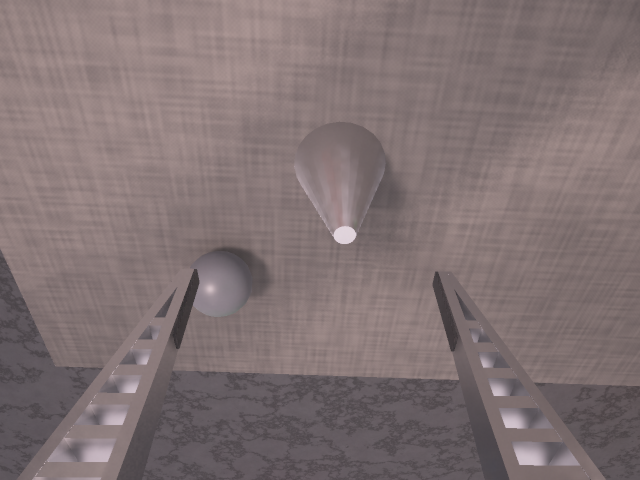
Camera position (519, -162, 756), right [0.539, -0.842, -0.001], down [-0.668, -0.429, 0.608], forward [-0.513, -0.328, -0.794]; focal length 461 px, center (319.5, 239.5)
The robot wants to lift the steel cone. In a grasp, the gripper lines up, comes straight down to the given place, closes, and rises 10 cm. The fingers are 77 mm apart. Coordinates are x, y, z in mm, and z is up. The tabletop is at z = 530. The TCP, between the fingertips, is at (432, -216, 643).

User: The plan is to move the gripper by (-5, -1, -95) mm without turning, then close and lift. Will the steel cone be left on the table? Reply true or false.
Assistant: true

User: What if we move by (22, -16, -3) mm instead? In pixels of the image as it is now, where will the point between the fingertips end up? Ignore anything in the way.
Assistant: (395, 246)

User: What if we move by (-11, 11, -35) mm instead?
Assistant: (279, 224)

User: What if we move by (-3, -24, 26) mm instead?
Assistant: (376, 370)

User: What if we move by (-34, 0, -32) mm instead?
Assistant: (273, 276)

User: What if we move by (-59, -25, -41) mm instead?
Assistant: (294, 316)

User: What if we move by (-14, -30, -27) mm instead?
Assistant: (360, 285)

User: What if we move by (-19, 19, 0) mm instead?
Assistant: (238, 288)

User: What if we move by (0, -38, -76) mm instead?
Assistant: (383, 203)
